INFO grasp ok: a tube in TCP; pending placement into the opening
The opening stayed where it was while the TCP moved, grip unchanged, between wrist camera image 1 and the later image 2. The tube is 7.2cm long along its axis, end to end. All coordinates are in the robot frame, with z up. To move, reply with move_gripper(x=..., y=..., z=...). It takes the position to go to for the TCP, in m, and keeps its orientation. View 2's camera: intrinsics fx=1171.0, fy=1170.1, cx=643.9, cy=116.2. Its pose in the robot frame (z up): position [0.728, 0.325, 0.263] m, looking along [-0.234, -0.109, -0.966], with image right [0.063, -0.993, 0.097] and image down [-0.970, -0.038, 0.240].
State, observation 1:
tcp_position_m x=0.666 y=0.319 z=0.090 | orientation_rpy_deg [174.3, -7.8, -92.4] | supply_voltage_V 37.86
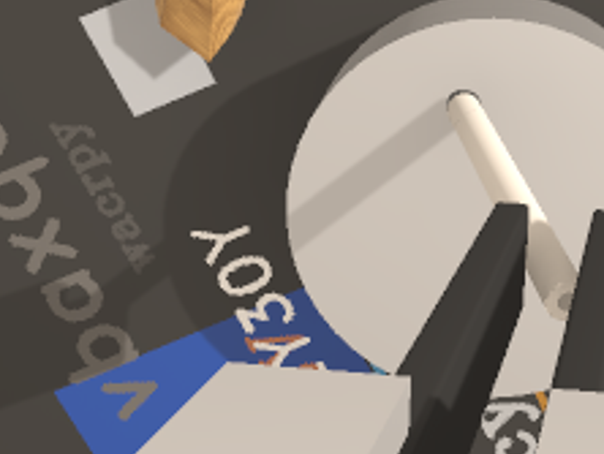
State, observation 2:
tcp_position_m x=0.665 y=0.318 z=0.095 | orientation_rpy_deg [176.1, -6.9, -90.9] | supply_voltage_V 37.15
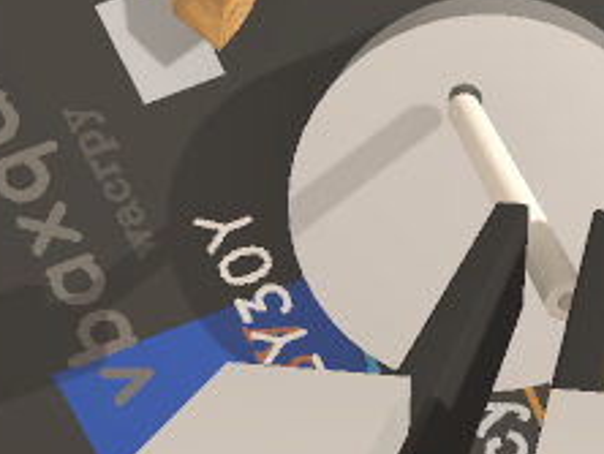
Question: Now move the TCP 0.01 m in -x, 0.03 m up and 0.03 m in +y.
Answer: move_gripper(x=0.655, y=0.348, z=0.125)

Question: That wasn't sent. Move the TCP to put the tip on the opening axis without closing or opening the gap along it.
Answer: move_gripper(x=0.665, y=0.318, z=0.095)

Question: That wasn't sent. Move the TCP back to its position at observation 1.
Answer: move_gripper(x=0.666, y=0.319, z=0.090)

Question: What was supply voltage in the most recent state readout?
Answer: 37.15 V
